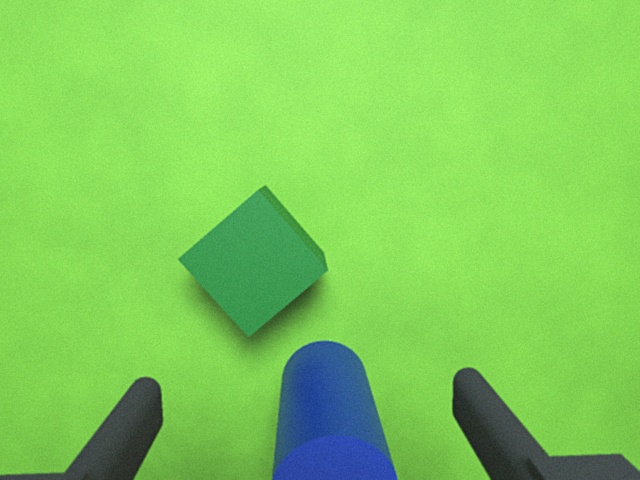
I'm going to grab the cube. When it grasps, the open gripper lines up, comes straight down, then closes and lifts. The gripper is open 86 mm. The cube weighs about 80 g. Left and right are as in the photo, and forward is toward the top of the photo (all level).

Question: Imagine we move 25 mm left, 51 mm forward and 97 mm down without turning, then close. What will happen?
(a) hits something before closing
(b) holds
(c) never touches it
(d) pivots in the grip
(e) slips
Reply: e

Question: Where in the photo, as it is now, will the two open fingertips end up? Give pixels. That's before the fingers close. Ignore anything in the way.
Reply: (156, 204) and (344, 201)

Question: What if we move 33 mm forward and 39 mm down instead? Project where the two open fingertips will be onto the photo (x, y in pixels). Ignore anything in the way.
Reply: (186, 269) and (425, 263)

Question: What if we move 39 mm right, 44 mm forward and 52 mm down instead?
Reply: (295, 233) and (518, 228)

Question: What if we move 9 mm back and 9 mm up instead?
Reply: (155, 449) and (459, 439)

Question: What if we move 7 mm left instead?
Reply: (140, 405) and (429, 396)

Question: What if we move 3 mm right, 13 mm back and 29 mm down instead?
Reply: (194, 403) and (436, 395)

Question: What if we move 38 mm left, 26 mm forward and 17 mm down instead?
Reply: (52, 305) and (322, 298)

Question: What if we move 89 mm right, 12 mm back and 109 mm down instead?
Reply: (398, 328) and (566, 323)
